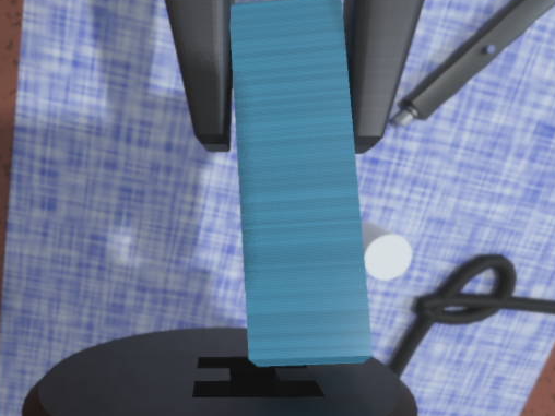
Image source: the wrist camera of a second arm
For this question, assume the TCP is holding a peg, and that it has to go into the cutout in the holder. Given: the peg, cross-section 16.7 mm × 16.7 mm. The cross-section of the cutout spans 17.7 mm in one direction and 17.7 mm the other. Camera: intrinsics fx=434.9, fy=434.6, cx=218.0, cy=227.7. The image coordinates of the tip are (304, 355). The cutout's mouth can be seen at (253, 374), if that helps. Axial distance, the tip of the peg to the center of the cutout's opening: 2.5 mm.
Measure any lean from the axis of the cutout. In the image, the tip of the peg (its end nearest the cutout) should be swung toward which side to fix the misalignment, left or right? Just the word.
left
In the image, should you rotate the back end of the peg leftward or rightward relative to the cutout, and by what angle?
Rightward, 4°
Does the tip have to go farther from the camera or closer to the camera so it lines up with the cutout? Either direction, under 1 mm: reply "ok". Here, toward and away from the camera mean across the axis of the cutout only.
Closer
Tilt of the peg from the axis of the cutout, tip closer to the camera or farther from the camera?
Closer
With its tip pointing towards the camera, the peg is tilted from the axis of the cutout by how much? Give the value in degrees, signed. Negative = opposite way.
7
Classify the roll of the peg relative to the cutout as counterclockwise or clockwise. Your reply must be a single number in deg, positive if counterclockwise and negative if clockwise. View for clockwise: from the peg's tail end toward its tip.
-5
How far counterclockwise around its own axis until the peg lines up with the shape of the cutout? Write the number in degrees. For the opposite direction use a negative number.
5
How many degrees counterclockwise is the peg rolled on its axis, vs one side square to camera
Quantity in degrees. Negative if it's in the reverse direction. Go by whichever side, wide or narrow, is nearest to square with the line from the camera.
5
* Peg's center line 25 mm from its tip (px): (293, 196)
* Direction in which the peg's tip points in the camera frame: [0.05, 0.99, -0.12]
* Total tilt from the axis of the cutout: 8°
